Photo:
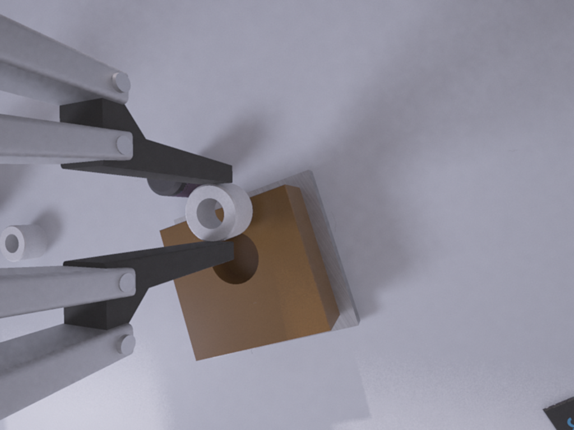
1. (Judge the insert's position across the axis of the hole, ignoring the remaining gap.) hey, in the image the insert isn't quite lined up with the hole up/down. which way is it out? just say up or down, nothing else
up
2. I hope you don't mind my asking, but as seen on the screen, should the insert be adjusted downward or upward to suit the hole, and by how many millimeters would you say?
Downward, 21 mm
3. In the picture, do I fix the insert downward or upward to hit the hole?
Fix it downward in the picture.
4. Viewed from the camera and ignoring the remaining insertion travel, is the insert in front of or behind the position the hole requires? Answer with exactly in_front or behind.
in_front
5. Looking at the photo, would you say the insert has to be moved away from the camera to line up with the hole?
Yes
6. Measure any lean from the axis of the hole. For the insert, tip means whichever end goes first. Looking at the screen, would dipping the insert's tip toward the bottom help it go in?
Yes
